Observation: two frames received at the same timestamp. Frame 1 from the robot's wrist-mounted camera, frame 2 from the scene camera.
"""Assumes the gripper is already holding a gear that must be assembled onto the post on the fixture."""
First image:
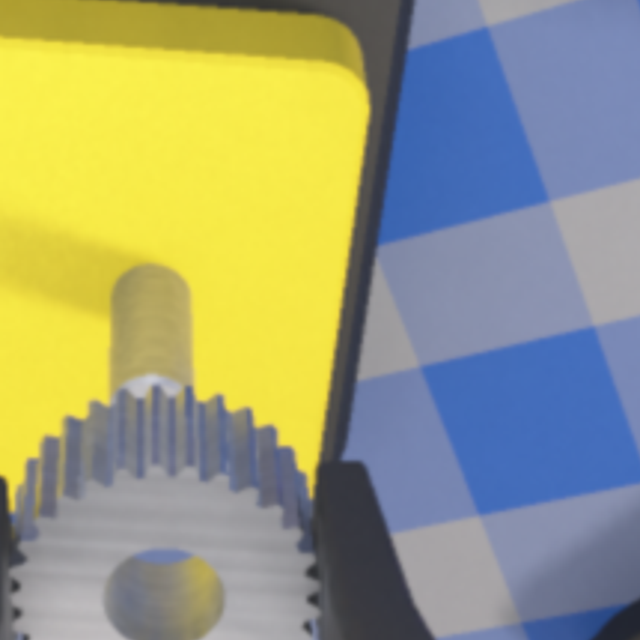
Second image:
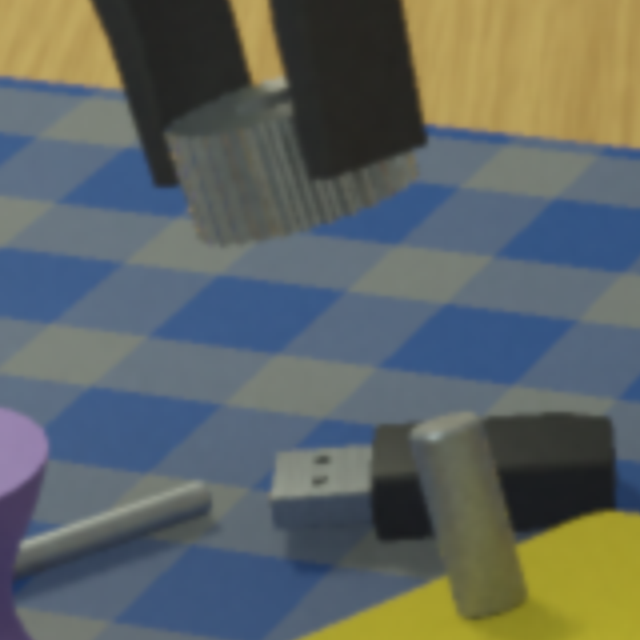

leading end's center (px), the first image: [163, 515]
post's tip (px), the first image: [151, 416]
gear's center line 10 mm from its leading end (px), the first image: [163, 588]
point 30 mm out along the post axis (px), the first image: [152, 627]
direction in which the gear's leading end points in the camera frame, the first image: [0.00, -0.56, 0.83]
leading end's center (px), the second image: [309, 205]
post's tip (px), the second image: [444, 423]
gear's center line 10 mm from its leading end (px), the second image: [279, 112]
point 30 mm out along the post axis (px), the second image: [369, 147]
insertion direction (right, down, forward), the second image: [0.23, 0.95, 0.22]
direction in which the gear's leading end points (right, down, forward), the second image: [0.27, 0.93, 0.26]
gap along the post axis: 26.5 mm
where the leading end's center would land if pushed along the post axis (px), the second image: [376, 450]
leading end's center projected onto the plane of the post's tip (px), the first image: [161, 335]
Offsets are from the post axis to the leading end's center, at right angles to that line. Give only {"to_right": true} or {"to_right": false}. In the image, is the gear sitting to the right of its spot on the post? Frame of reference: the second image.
{"to_right": false}
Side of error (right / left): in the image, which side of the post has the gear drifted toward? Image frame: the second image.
Left
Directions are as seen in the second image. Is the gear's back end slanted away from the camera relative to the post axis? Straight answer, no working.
no
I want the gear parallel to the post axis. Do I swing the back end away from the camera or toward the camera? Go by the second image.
away
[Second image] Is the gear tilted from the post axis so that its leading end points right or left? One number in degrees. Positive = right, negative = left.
2
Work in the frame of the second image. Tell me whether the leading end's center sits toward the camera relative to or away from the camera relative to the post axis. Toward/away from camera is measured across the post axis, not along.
toward
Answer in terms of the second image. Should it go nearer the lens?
No
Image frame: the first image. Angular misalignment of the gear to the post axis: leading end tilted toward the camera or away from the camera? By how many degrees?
away, 3°
